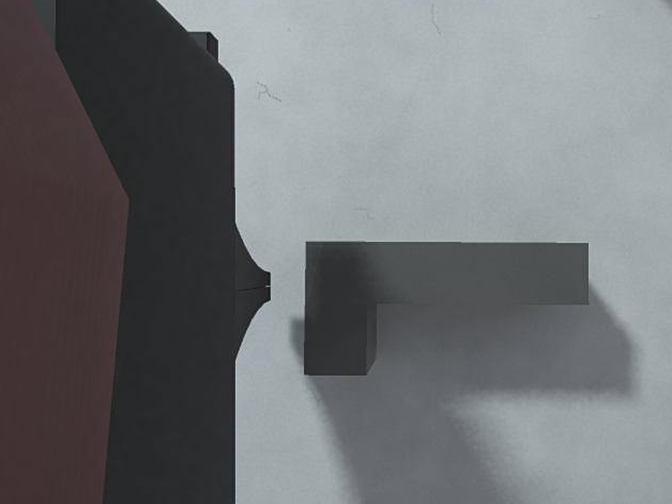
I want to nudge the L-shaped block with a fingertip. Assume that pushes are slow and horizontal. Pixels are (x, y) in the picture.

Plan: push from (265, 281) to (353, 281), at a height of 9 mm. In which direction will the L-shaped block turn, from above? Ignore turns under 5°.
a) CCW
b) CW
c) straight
c
